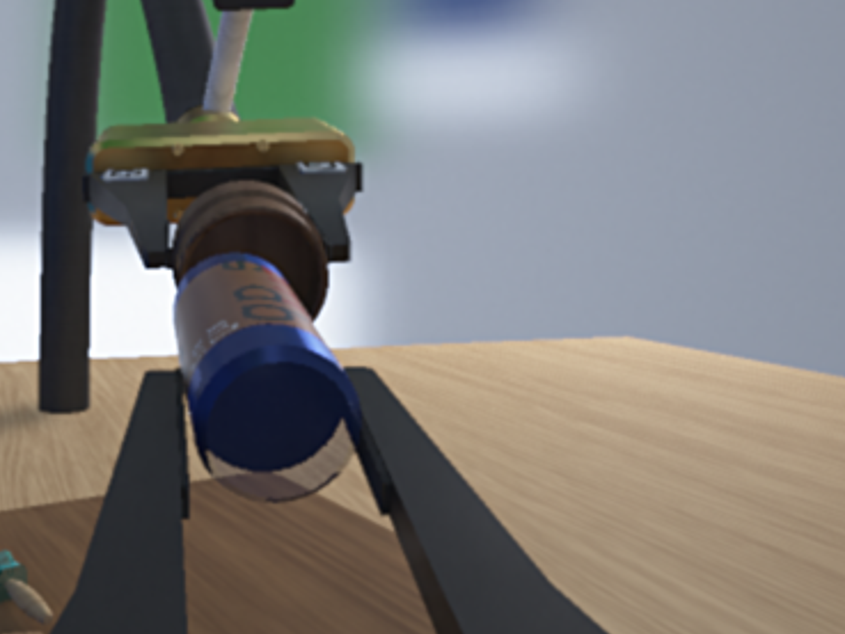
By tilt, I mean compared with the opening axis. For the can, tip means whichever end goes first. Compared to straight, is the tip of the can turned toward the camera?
Yes
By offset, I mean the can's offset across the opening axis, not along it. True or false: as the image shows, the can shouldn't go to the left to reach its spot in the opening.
True
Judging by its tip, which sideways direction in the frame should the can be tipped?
Right
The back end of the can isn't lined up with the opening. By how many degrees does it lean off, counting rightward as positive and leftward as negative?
+3.2°
